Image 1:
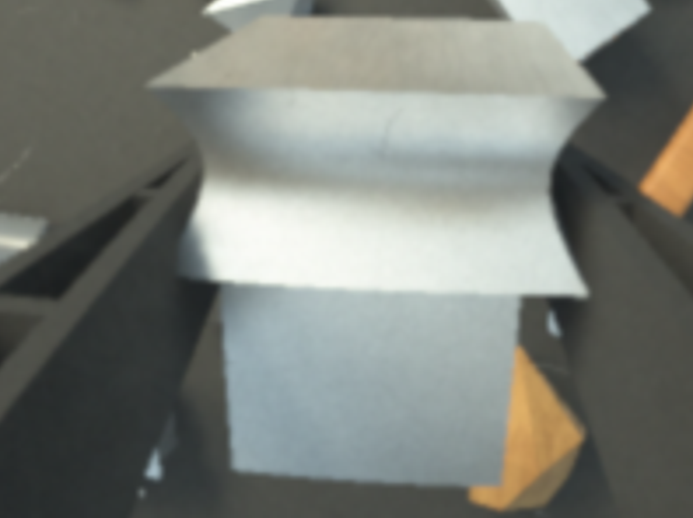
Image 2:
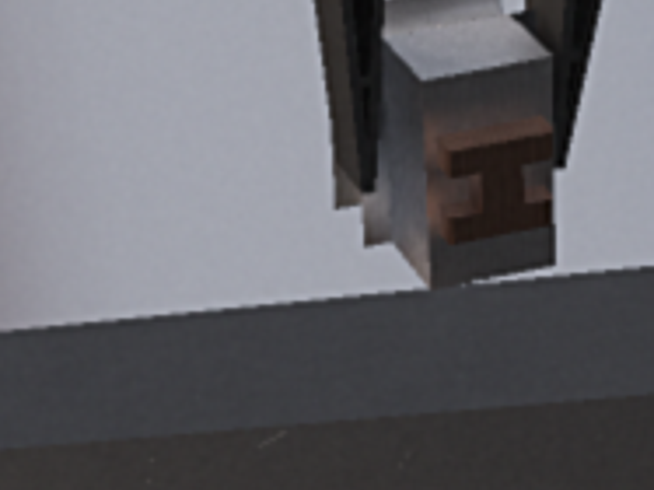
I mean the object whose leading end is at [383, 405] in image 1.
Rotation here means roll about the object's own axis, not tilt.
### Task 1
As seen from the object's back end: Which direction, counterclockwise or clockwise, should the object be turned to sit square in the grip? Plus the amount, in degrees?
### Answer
counterclockwise, 4 degrees

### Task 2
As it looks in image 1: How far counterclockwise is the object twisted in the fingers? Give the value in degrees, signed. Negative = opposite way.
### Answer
-4

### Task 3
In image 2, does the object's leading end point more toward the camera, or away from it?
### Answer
toward

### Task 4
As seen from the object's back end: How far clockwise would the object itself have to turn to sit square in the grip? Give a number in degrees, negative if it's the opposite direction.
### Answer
-4

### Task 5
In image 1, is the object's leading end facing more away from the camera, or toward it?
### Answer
away
